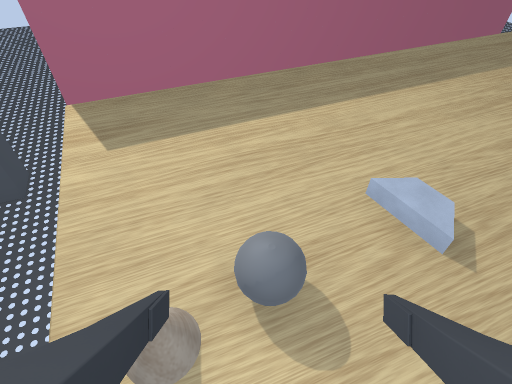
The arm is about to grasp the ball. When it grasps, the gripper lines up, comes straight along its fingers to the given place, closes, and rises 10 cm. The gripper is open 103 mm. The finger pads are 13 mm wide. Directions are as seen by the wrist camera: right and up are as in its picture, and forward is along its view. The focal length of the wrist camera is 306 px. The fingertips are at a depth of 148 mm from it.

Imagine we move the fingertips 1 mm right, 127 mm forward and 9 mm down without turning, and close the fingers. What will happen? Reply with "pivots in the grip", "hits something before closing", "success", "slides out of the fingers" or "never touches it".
success

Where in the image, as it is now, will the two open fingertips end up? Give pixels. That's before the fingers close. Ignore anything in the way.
(210, 262) and (325, 264)

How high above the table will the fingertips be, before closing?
37 mm

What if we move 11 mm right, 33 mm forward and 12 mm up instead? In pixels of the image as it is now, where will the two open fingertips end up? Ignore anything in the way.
(203, 263) and (378, 266)

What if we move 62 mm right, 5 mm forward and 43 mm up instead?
(297, 214) and (503, 218)

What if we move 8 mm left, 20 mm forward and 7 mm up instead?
(165, 277) and (353, 280)

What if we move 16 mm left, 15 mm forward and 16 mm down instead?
(147, 323) and (342, 326)

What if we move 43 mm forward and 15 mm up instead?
(189, 253) and (354, 256)

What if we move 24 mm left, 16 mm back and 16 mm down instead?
(103, 353) and (343, 358)

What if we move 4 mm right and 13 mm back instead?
(170, 313) and (404, 318)

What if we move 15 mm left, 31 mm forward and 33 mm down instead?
(158, 341) and (335, 344)
